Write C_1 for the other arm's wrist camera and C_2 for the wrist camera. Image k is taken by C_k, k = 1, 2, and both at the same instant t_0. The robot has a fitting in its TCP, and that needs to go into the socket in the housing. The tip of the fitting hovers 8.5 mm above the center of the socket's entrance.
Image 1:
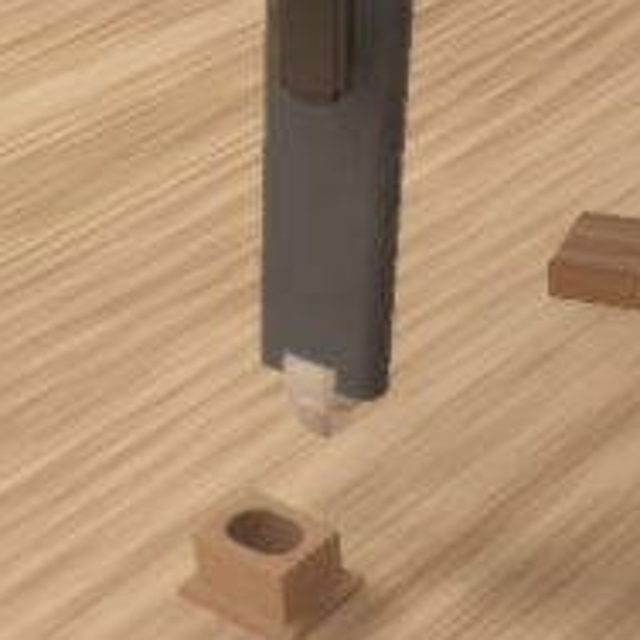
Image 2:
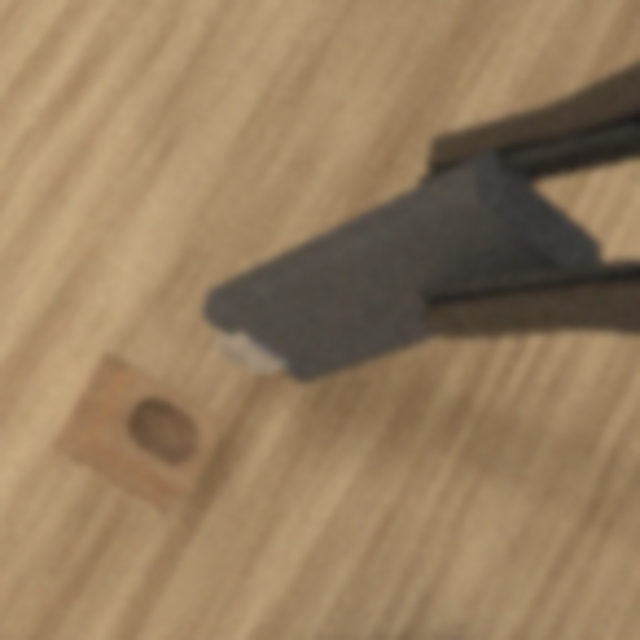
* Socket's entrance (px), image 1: (264, 531)
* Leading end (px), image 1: (321, 428)
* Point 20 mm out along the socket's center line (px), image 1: (250, 397)
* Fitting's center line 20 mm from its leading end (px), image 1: (326, 278)
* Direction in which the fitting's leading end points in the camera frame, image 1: [-0.01, 0.83, 0.55]
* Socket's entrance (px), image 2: (164, 431)
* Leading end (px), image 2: (231, 348)
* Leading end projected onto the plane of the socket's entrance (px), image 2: (202, 353)
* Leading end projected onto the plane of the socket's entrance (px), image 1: (325, 482)

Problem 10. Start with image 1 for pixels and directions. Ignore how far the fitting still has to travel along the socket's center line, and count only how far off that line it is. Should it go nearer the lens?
Yes

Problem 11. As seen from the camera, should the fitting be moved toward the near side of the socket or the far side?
near

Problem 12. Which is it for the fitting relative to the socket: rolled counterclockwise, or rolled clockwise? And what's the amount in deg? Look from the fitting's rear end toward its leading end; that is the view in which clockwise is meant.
1° counterclockwise

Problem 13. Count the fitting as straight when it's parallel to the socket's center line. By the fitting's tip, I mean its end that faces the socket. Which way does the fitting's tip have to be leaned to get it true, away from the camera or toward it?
Away

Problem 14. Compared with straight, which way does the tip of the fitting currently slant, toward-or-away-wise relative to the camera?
Toward the camera

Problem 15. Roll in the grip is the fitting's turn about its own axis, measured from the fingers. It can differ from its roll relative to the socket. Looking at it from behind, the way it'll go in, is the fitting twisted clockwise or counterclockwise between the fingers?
clockwise

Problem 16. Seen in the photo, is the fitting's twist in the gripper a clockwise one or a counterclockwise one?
It's a clockwise twist.

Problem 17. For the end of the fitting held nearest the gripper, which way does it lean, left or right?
right

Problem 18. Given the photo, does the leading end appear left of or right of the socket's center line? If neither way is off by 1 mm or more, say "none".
Right

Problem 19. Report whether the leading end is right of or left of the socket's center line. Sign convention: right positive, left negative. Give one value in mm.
8.2

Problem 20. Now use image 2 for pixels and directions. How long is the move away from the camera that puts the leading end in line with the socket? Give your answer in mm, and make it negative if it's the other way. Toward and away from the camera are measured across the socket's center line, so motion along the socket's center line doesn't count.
-7.3

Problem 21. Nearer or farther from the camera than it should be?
farther

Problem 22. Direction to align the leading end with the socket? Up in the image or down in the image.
Down

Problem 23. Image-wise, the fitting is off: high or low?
High
